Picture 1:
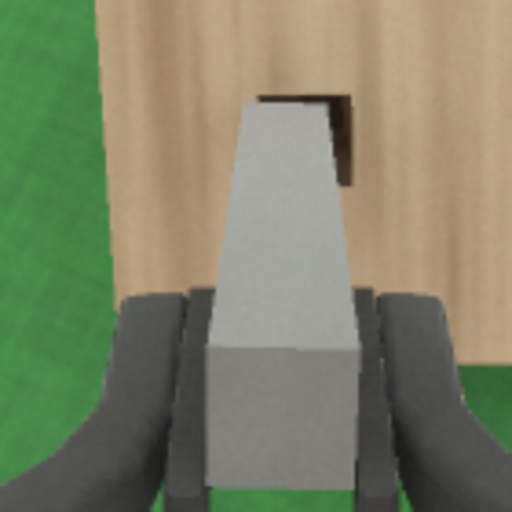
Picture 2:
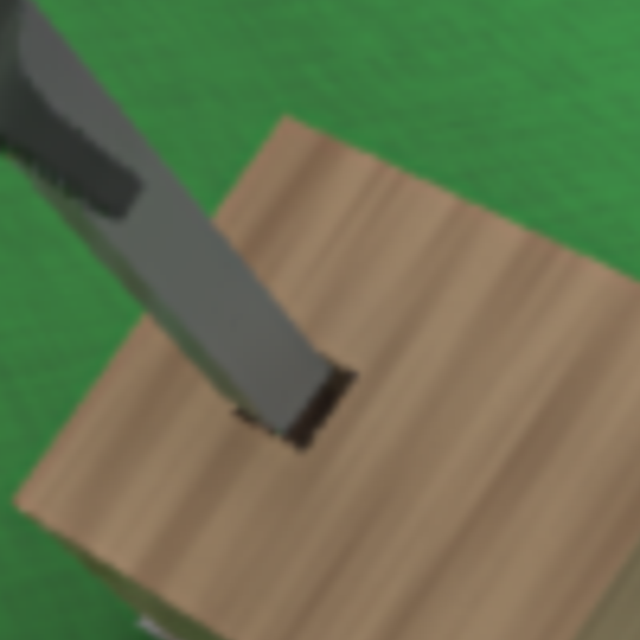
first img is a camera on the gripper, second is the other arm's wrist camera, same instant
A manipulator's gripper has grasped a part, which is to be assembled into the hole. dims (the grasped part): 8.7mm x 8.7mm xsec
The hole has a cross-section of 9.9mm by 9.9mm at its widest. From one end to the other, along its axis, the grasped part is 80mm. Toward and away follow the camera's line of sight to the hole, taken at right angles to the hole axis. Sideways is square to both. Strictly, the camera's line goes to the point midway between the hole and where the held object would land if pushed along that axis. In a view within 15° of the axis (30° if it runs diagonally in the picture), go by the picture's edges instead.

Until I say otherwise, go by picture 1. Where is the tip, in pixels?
[284, 143]
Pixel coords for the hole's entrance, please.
[305, 142]
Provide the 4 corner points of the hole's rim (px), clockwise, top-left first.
[257, 97], [351, 94], [353, 187], [260, 190]
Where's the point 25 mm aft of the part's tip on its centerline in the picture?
[283, 198]
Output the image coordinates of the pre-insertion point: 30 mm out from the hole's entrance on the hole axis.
[309, 210]
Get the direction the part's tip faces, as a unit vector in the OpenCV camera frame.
[0.00, -0.31, 0.95]
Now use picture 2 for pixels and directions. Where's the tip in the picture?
[277, 383]
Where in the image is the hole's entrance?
[294, 393]
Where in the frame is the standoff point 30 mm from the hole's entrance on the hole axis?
[183, 262]
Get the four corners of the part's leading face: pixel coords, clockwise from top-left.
[272, 331], [332, 369], [281, 435], [222, 396]
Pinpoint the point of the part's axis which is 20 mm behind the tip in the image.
[204, 298]
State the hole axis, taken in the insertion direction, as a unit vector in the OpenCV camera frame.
[0.44, 0.45, 0.78]
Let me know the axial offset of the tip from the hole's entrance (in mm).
0
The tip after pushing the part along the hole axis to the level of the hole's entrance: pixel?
[277, 383]
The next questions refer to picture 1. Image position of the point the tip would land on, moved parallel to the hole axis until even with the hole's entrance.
[284, 143]
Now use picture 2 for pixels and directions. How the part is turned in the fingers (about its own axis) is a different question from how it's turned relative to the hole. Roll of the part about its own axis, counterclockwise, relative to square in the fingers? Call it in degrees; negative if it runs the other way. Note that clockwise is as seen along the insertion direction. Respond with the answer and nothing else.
-1
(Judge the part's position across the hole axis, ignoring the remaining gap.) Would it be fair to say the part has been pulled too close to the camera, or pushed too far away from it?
pushed
